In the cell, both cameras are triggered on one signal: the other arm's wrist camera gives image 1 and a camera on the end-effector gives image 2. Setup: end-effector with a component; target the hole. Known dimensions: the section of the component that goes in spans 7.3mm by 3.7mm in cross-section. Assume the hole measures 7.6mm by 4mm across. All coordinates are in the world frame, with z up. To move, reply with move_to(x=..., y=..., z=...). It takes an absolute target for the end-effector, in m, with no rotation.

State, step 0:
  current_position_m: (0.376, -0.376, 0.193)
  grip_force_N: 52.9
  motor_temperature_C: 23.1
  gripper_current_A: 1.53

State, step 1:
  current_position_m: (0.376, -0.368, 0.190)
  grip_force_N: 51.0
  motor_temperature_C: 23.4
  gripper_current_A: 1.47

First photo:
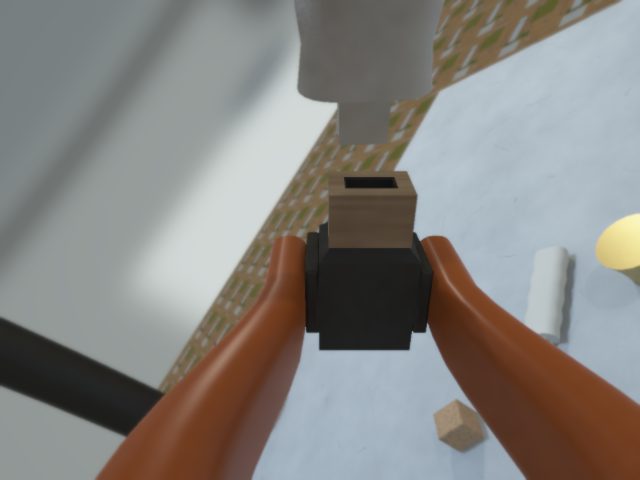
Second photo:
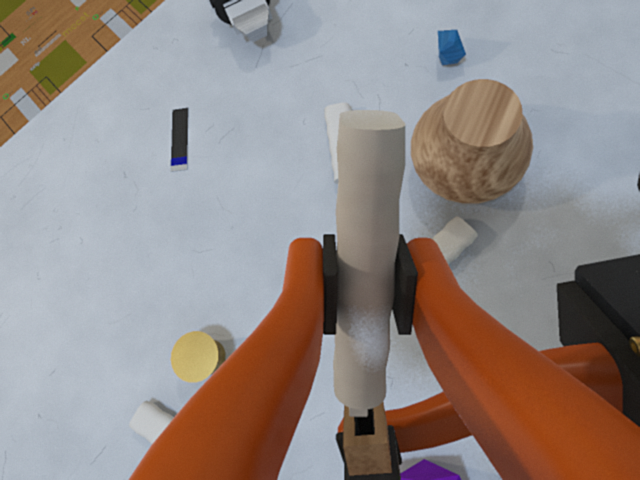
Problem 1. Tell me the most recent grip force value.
51.0 N

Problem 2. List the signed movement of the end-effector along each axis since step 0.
(0.000, 0.008, -0.003)

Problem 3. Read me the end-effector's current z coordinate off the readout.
0.190
